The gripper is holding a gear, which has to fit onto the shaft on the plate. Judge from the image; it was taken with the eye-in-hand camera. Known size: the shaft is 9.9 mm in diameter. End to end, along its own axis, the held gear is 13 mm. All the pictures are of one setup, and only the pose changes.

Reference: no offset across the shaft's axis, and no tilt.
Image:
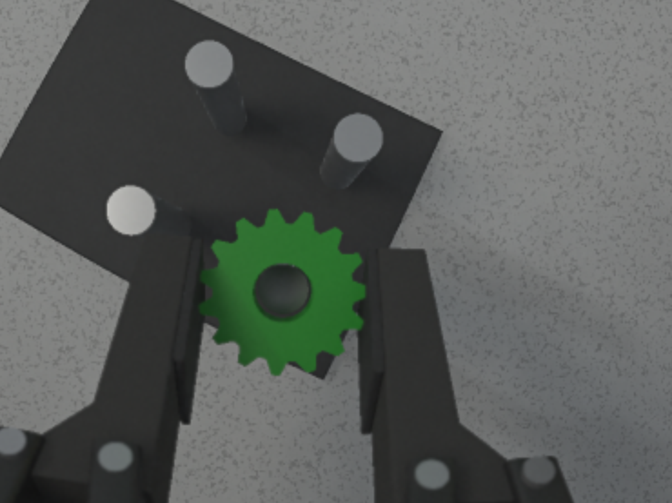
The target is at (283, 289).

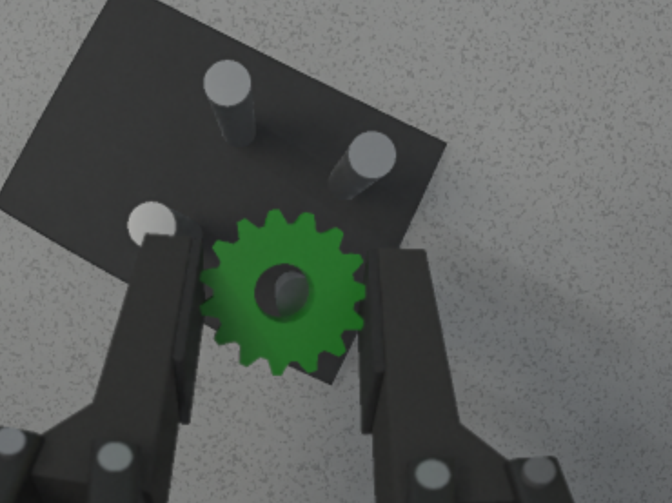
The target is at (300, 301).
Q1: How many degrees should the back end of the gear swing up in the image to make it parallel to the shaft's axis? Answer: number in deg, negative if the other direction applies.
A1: 0

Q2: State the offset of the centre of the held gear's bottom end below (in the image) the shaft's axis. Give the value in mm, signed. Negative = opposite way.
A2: -2.8

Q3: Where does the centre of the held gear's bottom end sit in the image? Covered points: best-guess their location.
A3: (281, 289)

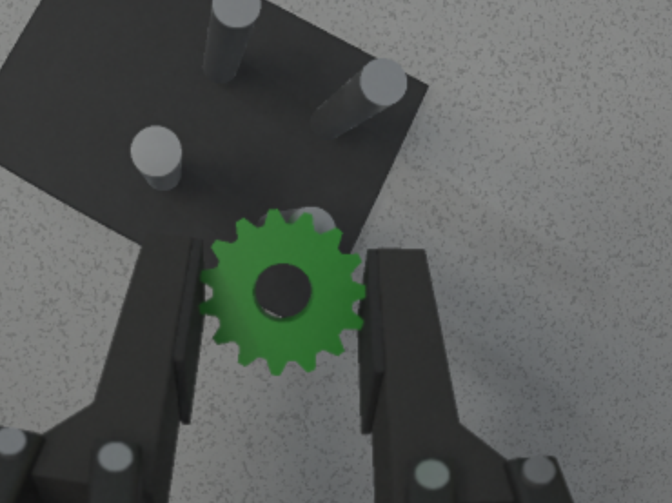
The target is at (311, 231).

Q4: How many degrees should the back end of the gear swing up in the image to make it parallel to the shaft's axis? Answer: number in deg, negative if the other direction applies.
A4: -2

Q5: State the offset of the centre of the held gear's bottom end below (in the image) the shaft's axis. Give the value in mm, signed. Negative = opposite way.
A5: 11.4

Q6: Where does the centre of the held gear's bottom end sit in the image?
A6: (283, 290)

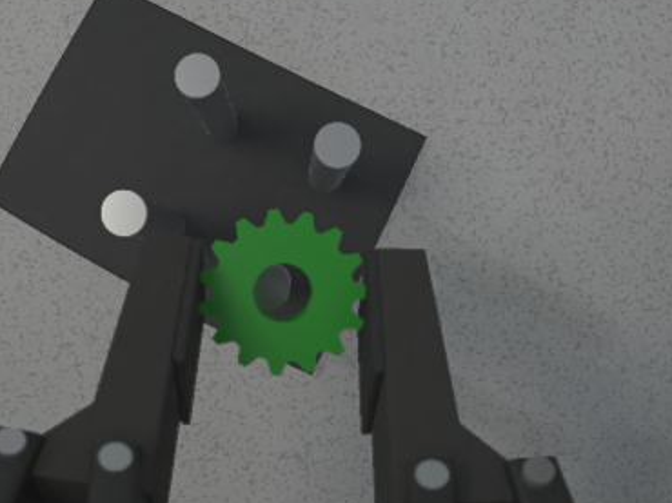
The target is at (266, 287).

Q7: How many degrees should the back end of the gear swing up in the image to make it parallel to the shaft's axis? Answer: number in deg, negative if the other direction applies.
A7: 0

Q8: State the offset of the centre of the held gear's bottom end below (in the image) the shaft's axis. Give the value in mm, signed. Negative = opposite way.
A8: -0.1

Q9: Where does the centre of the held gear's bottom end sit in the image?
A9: (283, 290)
